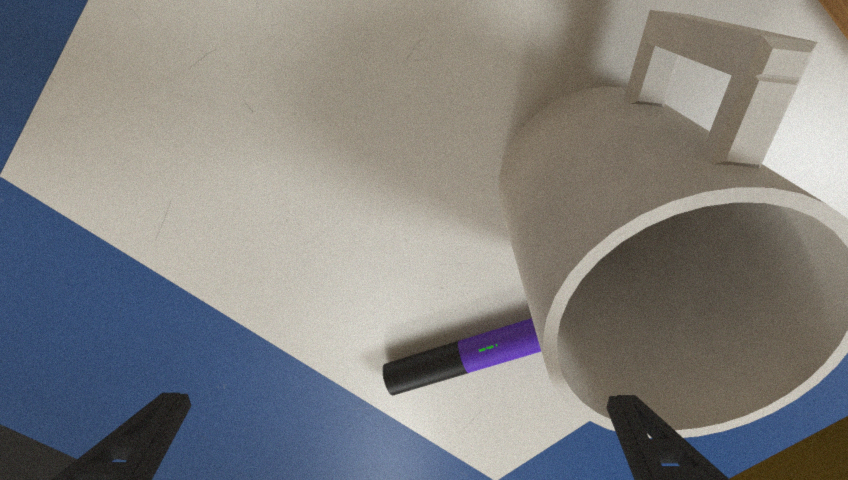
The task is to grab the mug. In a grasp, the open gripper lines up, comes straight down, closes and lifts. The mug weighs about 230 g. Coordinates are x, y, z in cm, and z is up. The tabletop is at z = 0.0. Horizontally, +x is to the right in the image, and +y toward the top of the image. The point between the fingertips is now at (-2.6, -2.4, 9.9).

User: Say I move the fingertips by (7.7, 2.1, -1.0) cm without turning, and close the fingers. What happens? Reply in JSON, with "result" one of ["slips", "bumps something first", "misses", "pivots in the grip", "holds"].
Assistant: {"result": "holds"}

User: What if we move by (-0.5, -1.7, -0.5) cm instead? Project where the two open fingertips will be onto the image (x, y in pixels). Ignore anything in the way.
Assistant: (193, 427) and (572, 429)

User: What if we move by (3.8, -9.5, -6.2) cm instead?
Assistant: (375, 443) and (611, 445)
